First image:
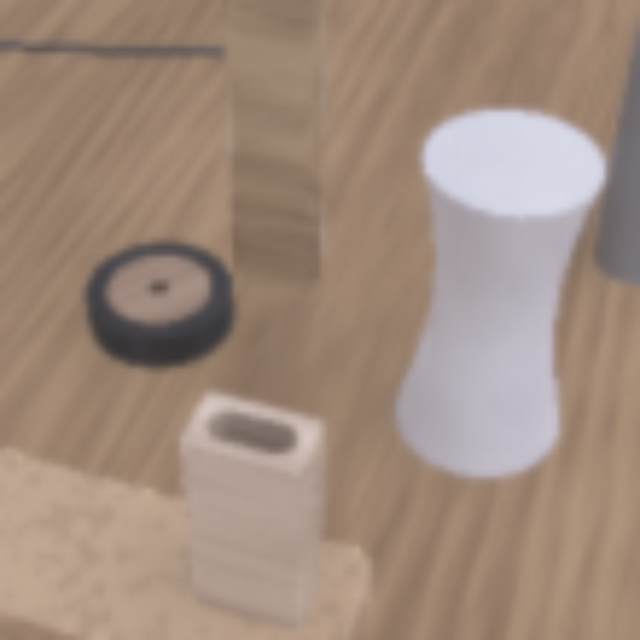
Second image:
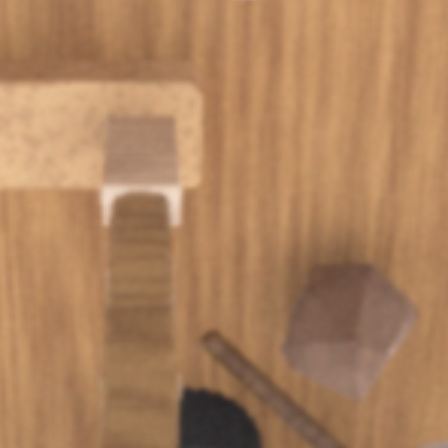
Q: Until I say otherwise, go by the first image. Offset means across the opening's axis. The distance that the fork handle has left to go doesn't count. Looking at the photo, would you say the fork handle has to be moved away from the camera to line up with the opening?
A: No
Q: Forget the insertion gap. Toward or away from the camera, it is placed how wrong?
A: Too far away from the camera
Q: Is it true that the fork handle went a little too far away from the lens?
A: Yes
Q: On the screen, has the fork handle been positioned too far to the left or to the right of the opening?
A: It has been positioned too far to the right.
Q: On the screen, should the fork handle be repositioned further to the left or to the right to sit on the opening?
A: It should be repositioned further to the left.
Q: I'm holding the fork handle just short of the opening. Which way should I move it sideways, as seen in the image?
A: Left.
